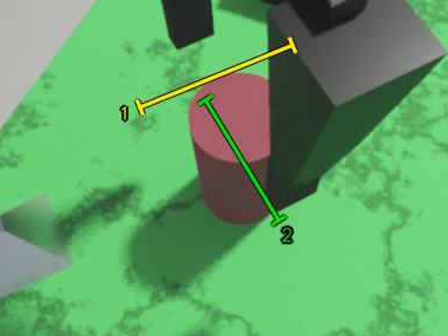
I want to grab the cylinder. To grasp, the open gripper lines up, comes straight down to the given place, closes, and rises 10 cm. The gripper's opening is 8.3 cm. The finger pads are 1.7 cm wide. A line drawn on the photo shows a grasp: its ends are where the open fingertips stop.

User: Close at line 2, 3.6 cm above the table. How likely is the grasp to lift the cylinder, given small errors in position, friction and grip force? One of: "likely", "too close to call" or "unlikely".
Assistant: likely
